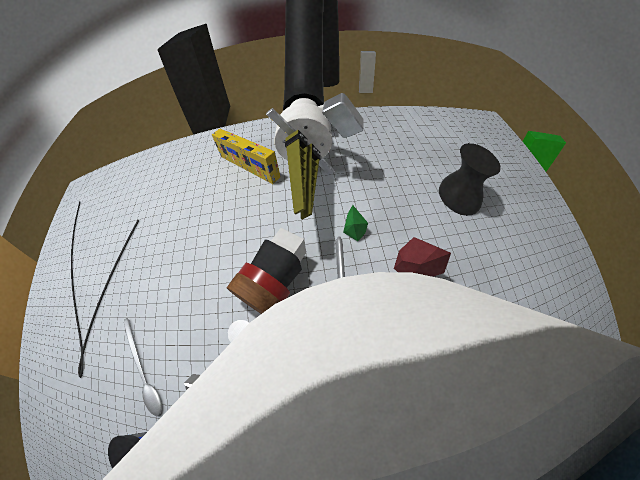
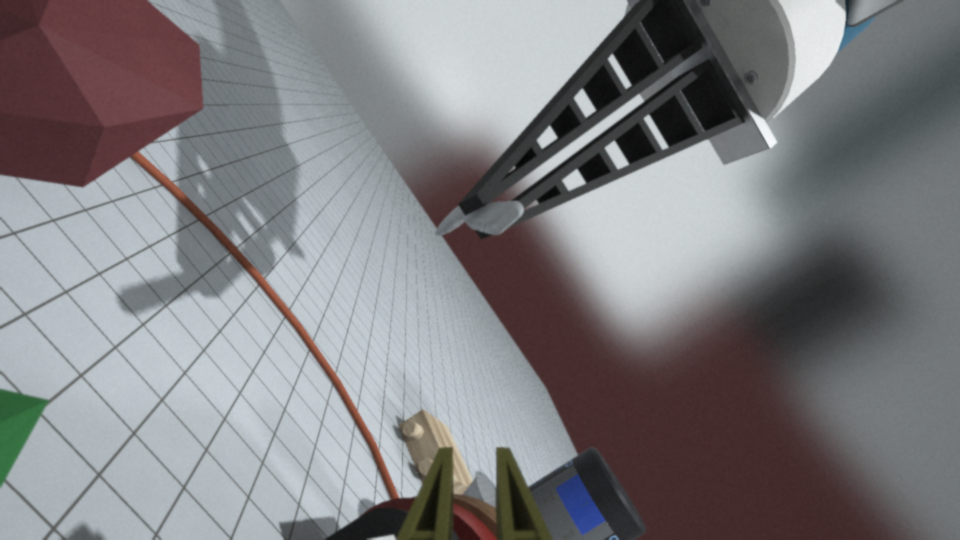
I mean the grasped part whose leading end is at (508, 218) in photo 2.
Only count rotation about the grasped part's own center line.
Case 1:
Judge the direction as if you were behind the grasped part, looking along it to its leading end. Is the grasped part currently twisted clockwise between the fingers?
Yes
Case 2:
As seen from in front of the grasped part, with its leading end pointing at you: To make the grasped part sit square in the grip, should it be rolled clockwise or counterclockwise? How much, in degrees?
Clockwise, 7 deg
